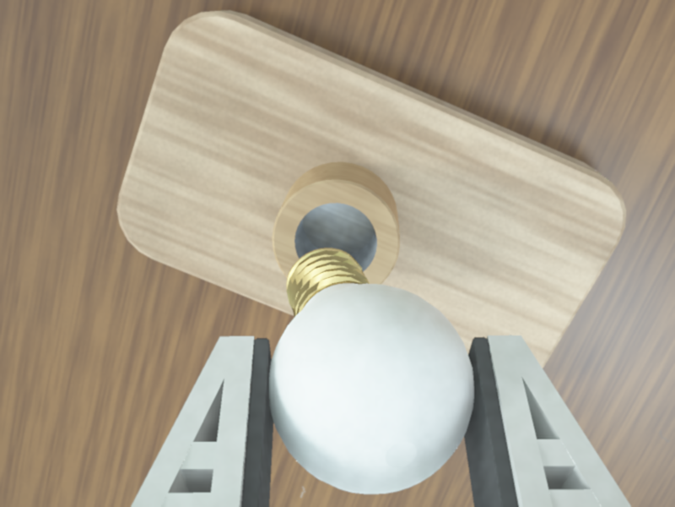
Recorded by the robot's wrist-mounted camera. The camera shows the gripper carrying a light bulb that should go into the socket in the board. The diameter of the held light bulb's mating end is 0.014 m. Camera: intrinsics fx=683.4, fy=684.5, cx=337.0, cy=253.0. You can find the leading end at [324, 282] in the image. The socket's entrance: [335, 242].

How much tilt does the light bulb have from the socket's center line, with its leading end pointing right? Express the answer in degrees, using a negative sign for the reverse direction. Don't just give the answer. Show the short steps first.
Leading end at [324, 282]
30 mm back along its center line: [369, 383]
If it were straight, that would be at [307, 367]
The difference has a component of 63.5 px right
At about 7.41 px/mm, that's 63.5 / 7.41 = 8.6 mm
Its back end leans asin(8.6 / 30) = 17° that way, so its leading end points left
Answer: -17
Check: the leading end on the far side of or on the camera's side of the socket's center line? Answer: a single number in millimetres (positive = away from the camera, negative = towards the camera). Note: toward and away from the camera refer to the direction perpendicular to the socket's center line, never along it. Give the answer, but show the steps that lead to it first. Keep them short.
Leading end at [324, 282], socket at [335, 242]
Gap along the axis ≈ 9.3 mm
Pushed straight in, it lands at [327, 262]
Its miss has a component of 21.2 px away from the camera
Scale that way ≈ 5.03 px/mm
Offset = 21.2 / 5.03 = 4.2 mm
Answer: 4.2
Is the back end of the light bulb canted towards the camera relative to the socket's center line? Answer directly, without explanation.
No
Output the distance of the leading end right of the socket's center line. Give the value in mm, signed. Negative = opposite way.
-0.8
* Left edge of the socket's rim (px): [295, 235]
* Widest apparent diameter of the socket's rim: 83 px
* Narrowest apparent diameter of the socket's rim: 78 px
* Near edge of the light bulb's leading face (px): [330, 247]
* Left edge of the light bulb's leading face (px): [286, 280]
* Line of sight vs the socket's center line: 19 degrees
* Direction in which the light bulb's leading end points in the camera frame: [-0.22, -0.42, 0.88]
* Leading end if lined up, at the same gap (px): [332, 260]
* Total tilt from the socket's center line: 17 degrees
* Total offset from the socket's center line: 4.3 mm
